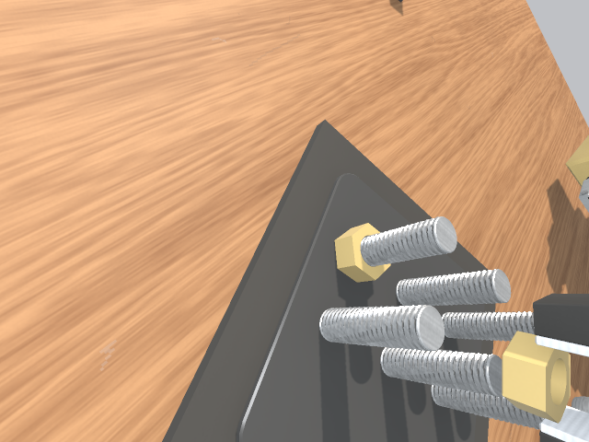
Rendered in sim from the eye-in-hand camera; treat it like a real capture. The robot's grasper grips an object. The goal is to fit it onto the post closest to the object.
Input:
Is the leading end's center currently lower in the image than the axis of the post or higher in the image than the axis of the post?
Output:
higher
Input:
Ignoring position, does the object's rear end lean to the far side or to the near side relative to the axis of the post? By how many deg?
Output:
far side, 4°
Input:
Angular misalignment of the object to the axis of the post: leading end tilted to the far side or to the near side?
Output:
near side
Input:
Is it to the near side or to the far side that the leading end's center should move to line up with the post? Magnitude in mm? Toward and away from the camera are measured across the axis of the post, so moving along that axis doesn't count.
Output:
near side, 3.2 mm
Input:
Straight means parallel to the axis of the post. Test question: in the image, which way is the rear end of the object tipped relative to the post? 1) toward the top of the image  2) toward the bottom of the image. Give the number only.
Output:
2
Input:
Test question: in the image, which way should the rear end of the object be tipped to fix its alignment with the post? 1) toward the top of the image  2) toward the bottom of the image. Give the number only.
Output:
1
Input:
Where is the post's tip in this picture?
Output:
x=498, y=375
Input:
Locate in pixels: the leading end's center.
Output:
x=516, y=368
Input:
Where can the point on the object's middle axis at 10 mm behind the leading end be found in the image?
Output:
x=558, y=381
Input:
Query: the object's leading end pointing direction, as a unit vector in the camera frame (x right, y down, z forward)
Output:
[-0.57, 0.03, 0.82]
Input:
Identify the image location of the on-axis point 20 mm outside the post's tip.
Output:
x=583, y=387
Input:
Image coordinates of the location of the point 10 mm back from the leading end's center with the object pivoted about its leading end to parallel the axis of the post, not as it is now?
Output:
x=556, y=373
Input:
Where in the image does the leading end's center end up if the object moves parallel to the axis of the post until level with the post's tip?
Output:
x=503, y=367
